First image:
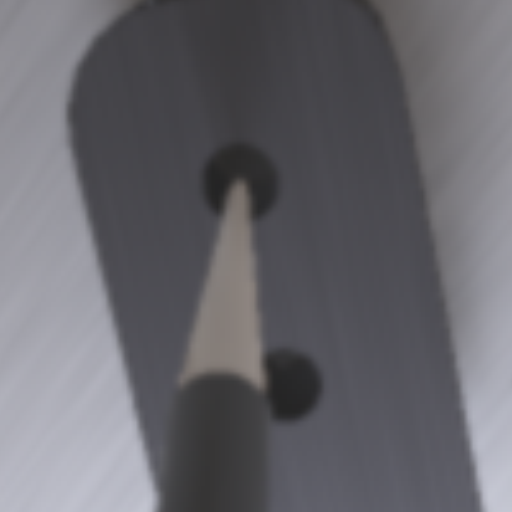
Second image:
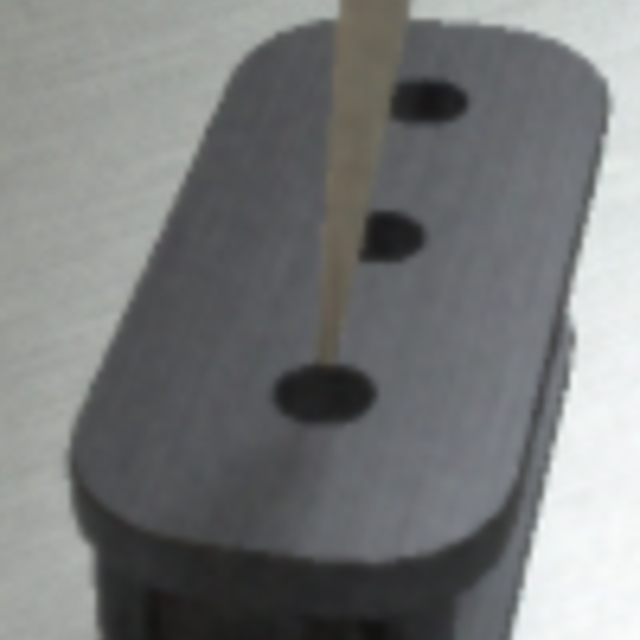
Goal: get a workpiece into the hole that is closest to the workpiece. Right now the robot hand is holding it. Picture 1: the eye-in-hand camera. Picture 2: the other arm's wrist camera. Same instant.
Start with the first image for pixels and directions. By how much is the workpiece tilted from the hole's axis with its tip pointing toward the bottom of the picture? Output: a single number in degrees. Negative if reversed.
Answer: -15

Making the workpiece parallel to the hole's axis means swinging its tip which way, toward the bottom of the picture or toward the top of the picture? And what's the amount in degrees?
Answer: down, 15°
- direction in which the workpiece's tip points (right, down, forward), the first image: [0.01, -0.59, 0.81]
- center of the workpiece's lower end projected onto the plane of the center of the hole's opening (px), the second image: [325, 393]
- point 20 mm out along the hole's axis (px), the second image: [333, 145]
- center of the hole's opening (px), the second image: [324, 394]
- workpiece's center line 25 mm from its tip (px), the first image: [229, 305]
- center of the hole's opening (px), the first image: [240, 183]

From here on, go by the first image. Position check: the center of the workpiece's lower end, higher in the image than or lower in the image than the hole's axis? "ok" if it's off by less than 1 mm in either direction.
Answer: ok
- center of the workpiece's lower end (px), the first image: [239, 189]
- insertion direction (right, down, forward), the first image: [0.01, -0.36, 0.93]
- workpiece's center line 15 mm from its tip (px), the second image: [354, 152]
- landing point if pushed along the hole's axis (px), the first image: [240, 184]
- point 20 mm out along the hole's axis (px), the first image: [230, 217]
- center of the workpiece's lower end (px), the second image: [326, 360]
